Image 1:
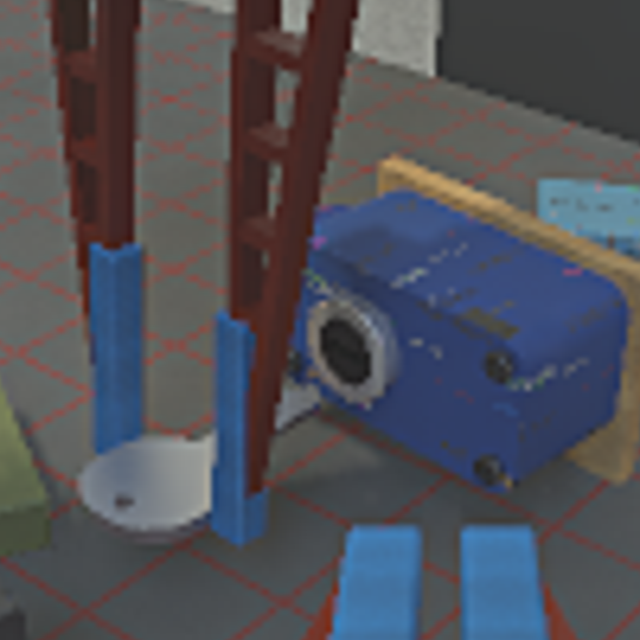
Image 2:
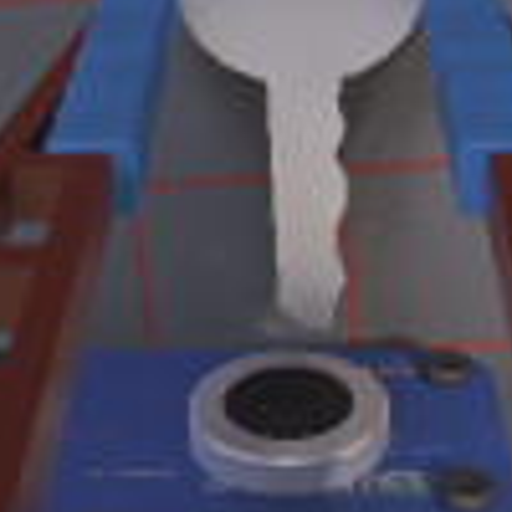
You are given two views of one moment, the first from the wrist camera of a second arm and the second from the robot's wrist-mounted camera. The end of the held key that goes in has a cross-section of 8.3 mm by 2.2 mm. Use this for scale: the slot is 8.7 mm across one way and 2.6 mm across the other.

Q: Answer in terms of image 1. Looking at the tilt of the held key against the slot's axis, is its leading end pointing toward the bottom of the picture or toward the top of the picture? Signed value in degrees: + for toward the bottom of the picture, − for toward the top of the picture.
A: -2

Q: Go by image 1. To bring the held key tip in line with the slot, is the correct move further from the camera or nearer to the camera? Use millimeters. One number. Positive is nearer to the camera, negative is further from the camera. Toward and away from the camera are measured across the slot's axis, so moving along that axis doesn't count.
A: +8.2

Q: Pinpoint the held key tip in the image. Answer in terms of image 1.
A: (315, 391)

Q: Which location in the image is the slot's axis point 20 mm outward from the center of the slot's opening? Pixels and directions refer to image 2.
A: (287, 233)

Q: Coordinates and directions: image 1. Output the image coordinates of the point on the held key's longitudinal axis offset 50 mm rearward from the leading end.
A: (126, 506)

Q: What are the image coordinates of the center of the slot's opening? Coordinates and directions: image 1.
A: (345, 352)

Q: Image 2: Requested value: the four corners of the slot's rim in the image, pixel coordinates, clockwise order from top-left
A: (248, 395), (328, 395), (328, 408), (247, 408)

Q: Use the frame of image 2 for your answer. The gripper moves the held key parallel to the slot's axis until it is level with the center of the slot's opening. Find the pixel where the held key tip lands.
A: (318, 359)

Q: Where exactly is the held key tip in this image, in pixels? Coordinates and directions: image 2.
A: (318, 323)

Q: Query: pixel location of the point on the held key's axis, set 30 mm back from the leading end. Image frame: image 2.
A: (305, 72)

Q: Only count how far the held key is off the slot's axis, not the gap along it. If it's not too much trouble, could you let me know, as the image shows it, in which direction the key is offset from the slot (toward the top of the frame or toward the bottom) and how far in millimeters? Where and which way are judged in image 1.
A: Toward the bottom of the frame, 4.1 mm

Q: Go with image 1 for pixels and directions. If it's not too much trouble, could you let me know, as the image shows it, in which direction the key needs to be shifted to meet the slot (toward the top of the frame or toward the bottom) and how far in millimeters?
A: Toward the top of the frame, 4.1 mm

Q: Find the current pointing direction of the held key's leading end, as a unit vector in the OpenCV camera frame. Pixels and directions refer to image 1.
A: [0.62, -0.45, 0.64]

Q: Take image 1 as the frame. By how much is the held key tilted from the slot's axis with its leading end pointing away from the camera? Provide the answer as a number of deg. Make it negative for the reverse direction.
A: +1

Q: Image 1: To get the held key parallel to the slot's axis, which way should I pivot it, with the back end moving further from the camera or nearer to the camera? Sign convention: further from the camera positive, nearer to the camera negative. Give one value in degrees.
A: +1

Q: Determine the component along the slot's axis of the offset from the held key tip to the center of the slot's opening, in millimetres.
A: 4.6 mm

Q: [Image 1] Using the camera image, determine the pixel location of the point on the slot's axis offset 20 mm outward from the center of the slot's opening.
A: (270, 391)

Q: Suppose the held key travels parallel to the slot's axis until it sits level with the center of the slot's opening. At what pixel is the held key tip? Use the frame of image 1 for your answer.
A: (332, 382)

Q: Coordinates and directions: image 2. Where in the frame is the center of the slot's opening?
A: (288, 401)
